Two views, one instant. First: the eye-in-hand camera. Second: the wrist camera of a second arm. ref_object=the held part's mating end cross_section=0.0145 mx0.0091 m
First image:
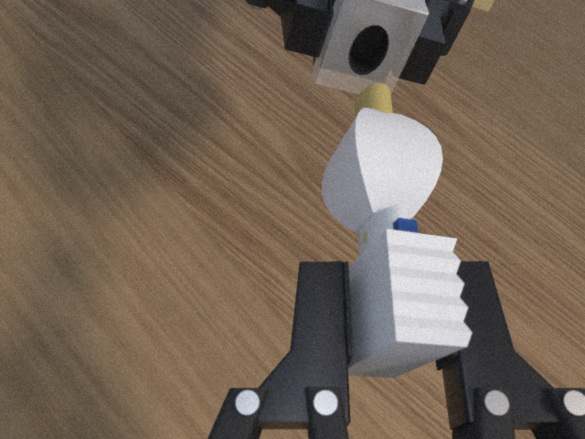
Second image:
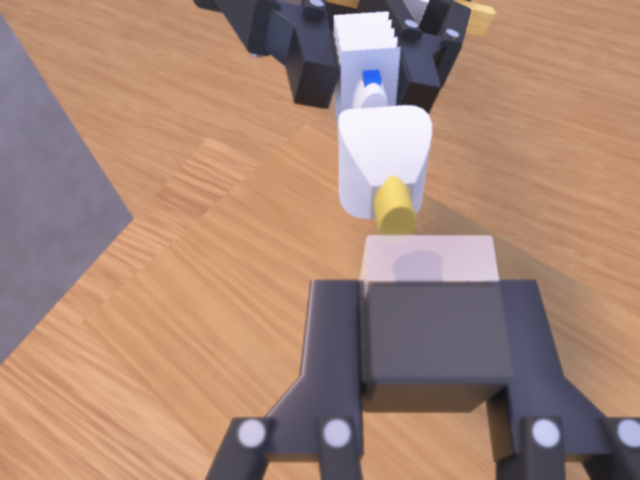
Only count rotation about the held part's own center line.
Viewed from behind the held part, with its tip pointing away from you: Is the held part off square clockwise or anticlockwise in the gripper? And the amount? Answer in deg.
clockwise, 16.5°
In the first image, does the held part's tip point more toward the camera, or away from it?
away
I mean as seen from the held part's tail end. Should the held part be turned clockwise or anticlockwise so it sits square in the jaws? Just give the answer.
anticlockwise
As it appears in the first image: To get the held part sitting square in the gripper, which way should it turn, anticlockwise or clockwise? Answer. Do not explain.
anticlockwise
